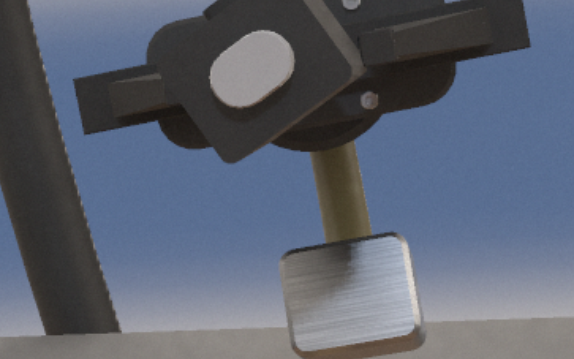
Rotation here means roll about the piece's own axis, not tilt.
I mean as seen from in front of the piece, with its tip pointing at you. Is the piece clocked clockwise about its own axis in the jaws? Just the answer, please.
No

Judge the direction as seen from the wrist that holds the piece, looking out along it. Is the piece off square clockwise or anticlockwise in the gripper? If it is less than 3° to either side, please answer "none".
Clockwise

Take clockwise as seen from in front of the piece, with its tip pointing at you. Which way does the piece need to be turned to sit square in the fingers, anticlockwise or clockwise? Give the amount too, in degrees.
25° clockwise

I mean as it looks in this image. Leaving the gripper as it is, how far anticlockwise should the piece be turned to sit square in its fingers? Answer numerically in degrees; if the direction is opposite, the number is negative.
-25

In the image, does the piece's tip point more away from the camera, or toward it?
Toward
